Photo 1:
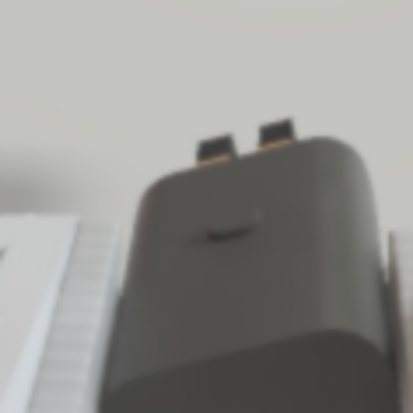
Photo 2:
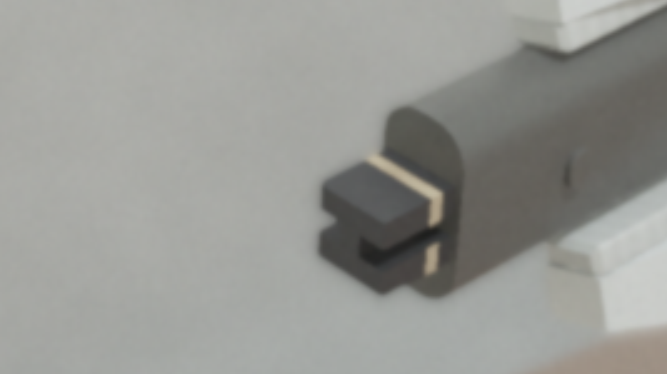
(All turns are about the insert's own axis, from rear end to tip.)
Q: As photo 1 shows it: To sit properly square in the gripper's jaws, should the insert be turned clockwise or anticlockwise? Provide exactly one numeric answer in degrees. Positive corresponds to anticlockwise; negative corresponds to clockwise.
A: -17
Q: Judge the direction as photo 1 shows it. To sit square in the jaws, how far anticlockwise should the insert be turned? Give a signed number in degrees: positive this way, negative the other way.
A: -17
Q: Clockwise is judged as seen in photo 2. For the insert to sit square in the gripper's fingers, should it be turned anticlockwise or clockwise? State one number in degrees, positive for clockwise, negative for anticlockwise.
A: -17
